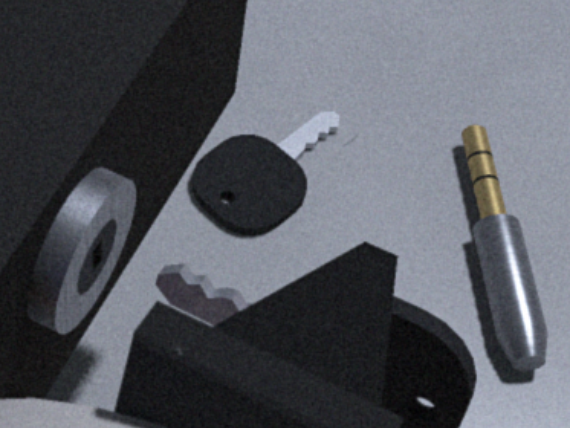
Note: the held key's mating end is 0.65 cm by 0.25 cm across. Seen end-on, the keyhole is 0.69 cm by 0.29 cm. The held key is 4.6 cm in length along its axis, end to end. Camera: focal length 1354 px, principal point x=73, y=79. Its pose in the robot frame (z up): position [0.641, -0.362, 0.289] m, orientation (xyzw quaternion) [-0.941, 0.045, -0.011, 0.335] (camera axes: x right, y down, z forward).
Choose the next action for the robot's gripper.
Roll the held key 19 degrees counterclockwise, as seen from its rear end. Shift the held key 1.6 mm down in the image and 4.2 mm farther from the camera. Then slide it straight in.
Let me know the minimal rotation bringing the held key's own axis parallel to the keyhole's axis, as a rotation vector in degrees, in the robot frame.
[0, 0, 0]
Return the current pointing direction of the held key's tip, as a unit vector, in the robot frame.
[-0.82, 0.58, 0.00]
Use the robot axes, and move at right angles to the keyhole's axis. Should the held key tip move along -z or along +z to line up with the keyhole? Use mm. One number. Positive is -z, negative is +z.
4.5
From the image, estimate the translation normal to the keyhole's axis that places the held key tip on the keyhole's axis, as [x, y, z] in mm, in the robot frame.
[0.3, 0.5, -4.5]
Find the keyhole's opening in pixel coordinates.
x=97, y=257
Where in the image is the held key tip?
x=160, y=274
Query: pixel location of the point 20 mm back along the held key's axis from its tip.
x=284, y=334
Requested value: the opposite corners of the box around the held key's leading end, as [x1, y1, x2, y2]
[155, 265, 164, 284]
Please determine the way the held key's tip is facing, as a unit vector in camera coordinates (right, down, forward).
[-0.87, -0.38, 0.32]
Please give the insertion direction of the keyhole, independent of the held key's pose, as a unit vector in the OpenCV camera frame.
[-0.87, -0.38, 0.32]
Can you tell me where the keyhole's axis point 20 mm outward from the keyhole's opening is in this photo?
x=215, y=313
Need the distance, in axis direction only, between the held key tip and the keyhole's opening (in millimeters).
10.9
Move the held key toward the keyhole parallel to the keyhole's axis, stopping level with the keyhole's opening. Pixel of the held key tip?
x=95, y=244
